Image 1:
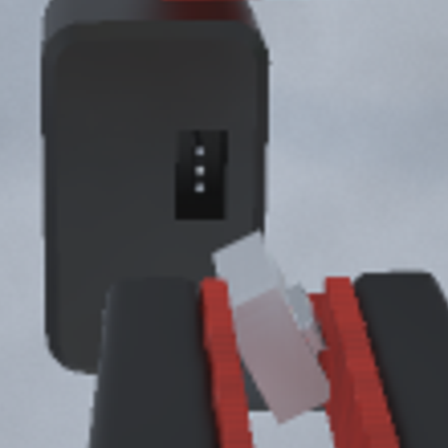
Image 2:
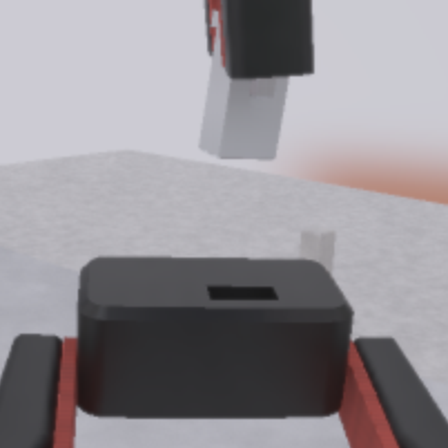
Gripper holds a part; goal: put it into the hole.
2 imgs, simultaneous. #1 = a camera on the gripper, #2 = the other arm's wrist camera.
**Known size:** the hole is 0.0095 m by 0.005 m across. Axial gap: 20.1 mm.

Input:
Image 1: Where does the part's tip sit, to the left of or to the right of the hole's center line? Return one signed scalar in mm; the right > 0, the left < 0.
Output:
3

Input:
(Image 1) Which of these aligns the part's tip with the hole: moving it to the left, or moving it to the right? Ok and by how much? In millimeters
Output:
Left, 3 mm

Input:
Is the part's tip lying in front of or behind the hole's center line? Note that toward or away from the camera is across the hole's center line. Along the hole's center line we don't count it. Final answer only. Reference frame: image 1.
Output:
Behind

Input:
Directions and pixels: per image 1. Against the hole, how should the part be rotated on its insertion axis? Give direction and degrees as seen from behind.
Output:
Clockwise 28°

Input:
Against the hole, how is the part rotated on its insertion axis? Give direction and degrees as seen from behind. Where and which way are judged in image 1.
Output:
Anticlockwise 28°

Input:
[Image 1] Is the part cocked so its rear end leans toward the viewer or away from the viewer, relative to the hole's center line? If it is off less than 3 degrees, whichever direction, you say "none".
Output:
Toward

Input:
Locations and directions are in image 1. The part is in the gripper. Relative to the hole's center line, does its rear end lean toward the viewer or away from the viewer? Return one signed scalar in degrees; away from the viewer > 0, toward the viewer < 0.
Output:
-7

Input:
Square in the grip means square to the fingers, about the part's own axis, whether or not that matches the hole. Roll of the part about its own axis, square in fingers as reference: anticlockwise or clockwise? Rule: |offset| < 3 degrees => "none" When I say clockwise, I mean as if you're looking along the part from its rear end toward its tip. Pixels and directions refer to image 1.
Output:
Anticlockwise
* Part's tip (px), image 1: (259, 284)
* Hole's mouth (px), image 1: (201, 175)
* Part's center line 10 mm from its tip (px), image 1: (269, 323)
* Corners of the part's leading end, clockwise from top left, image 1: (213, 253), (259, 229), (304, 315), (259, 338)
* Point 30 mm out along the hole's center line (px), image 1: (229, 309)
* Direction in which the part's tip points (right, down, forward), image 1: [0.02, -0.16, 0.99]
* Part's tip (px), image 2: (236, 155)
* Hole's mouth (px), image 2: (242, 292)
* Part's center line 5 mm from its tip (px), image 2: (243, 116)
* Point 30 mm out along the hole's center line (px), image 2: (256, 74)
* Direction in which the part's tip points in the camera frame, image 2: [-0.14, 0.96, 0.25]
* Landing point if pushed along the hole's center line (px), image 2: (227, 302)
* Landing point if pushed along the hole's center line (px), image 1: (237, 198)

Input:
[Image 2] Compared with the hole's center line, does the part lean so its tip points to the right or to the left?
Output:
Left
